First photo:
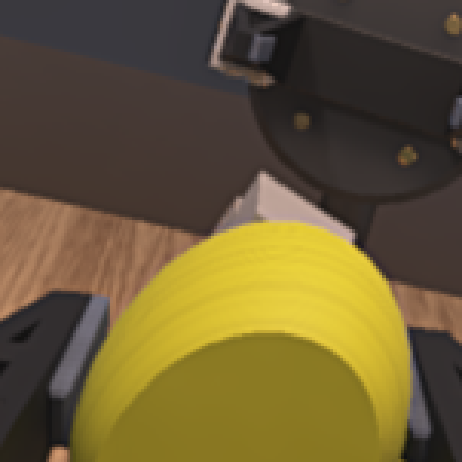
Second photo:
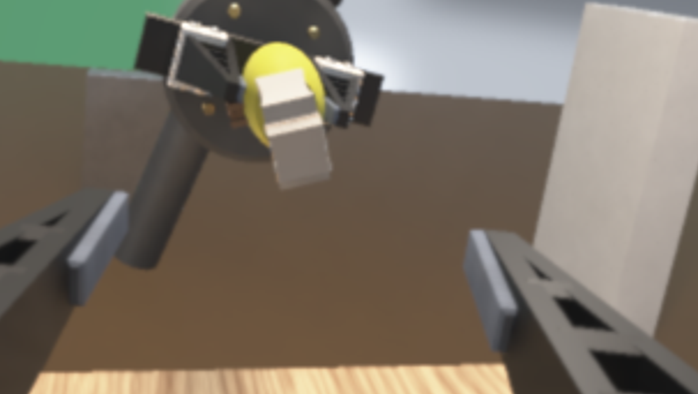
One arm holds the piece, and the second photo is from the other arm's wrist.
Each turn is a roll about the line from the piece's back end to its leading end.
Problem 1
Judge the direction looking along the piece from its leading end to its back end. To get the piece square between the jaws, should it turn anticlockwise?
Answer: no
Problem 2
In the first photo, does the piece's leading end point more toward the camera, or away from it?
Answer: away
